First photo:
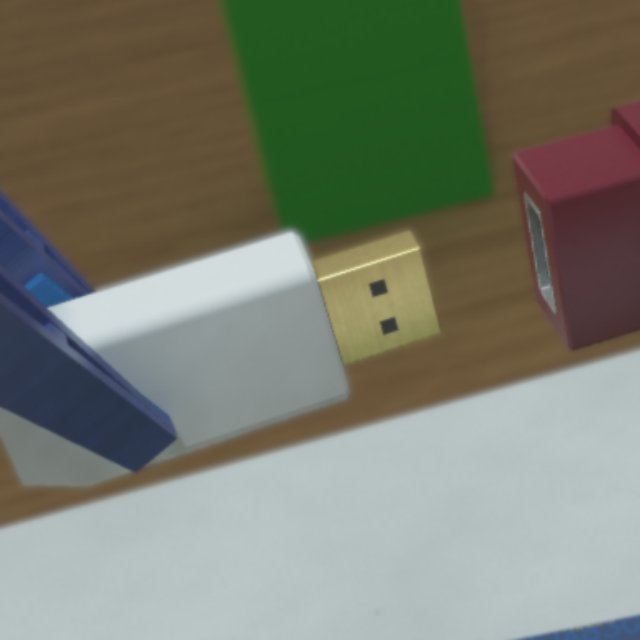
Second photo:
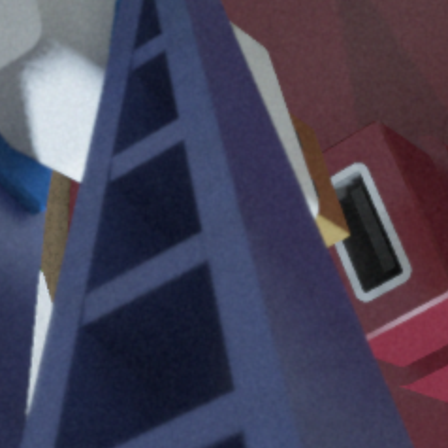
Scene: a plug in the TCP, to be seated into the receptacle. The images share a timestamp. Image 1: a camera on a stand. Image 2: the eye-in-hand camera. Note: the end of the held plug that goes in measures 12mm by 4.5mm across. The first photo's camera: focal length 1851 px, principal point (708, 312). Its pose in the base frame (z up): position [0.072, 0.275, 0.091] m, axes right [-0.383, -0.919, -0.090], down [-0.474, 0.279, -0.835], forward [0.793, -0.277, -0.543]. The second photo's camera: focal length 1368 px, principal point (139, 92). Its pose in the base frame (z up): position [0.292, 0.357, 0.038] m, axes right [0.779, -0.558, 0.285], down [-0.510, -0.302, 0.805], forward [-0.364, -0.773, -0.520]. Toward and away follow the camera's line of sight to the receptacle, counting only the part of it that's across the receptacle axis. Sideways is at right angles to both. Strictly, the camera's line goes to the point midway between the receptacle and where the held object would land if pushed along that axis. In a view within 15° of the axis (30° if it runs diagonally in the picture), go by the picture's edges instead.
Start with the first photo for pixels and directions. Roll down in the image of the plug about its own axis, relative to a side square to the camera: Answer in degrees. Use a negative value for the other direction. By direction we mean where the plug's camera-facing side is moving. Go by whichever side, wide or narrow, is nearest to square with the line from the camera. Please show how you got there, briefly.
Across its leading end, its midline runs from (416, 237) to (438, 323)
Square to the camera, that would run from (410, 230) to (444, 331)
So it's rolled about 34° down in the image
Answer: 34
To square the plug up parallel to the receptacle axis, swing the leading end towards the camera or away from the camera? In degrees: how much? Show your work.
If it were straight, the plug would be seen about 82° from end-on
It's seen about 84° from end-on
Its rear end leans 84 - 82 = 2° away from the camera, so its leading end points towards the camera
Answer: Away, 2°
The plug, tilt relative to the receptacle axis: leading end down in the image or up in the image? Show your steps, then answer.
Leading end at (427, 281)
30 mm back along its center line: (166, 366)
If it were straight, that would be at (162, 356)
The difference has a component of 10.0 px down in the image
At about 9.16 px/mm, that's 10.0 / 9.16 = 1.1 mm
Its rear end leans asin(1.1 / 30) = 2° that way, so its leading end points up in the image
Answer: Up
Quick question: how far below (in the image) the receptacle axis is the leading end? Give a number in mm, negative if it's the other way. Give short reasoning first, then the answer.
Leading end at (427, 281), receptacle at (540, 253)
Gap along the axis ≈ 13.2 mm
Pushed straight in, it lands at (537, 249)
Its miss has a component of 4.1 px up in the image
Scale that way ≈ 8.7 px/mm
Offset = 4.1 / 8.7 = 0.5 mm
Answer: -0.5
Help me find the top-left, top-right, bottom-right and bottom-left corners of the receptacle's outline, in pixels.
(526, 198), (539, 216), (554, 307), (541, 288)
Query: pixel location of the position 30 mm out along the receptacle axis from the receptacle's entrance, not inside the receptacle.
(283, 326)
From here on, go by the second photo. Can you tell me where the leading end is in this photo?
(312, 191)
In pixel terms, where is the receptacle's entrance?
(361, 231)
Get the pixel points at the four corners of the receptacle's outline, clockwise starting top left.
(321, 191), (359, 169), (404, 272), (364, 294)
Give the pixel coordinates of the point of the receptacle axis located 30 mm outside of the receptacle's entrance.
(210, 152)
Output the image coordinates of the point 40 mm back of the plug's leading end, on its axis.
(57, 28)
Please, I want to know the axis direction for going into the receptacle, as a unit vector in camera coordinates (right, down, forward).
[0.56, 0.30, 0.77]
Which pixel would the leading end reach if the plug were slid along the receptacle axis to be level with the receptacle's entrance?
(371, 223)
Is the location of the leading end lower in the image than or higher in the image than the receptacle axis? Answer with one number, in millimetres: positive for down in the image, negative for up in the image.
-1.2
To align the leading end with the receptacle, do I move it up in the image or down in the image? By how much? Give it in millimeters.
Down, 1.2 mm
